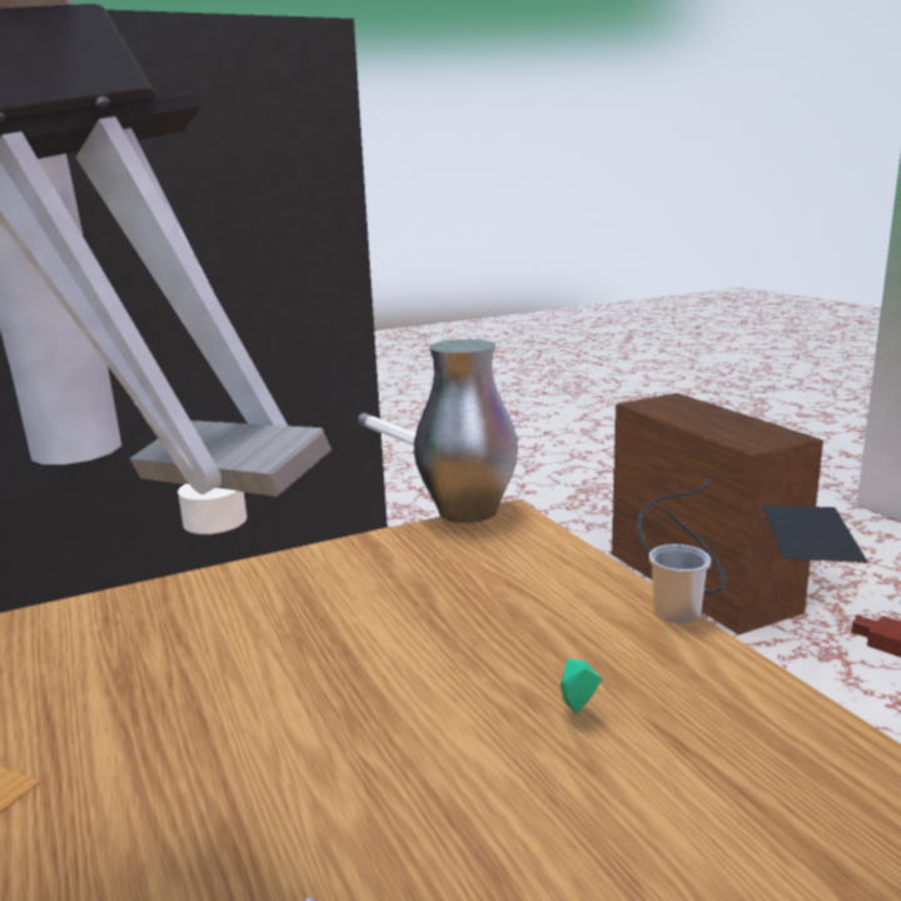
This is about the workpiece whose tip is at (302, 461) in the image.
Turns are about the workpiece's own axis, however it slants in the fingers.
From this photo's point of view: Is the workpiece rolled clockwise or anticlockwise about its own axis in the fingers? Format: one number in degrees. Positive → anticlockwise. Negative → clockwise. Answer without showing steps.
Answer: 8
